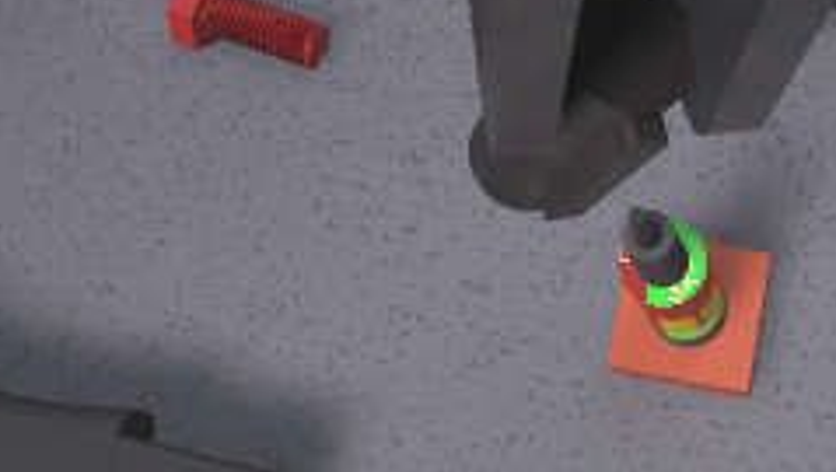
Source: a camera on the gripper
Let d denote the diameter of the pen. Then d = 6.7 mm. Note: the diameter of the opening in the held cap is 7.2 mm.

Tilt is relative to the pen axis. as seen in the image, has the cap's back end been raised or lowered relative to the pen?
it's been raised.
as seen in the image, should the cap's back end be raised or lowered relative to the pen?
it should be lowered.
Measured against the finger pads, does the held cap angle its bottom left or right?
left
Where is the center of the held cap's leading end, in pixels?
[524, 156]
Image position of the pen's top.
[637, 214]
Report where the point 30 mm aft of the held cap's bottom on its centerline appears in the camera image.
[631, 45]
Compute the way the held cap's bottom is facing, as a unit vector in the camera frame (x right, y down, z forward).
[-0.23, 0.32, 0.92]
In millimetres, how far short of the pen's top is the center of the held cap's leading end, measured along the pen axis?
Can't tell exactly when looking along the axis: roughly 21 to 40 mm. A look from the side would settle it.
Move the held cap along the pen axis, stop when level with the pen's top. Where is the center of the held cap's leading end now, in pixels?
[572, 221]
